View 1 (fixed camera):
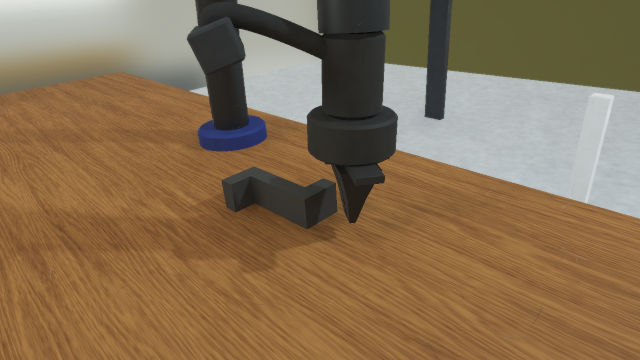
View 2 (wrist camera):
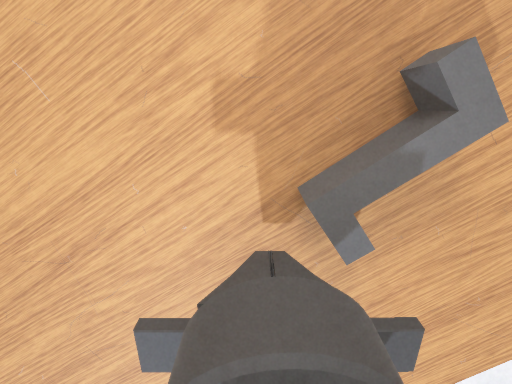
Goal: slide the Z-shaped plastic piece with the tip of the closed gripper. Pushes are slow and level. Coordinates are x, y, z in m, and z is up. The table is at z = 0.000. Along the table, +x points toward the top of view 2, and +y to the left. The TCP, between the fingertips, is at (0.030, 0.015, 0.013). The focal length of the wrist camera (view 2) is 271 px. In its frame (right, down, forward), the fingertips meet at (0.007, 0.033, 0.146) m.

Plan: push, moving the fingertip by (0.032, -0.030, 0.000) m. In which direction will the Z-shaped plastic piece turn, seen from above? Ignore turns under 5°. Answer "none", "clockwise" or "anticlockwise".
none

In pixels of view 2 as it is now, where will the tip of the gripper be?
(331, 196)

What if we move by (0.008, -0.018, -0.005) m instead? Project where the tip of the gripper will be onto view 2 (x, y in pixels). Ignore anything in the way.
(302, 236)

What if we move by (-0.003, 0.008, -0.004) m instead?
(255, 255)
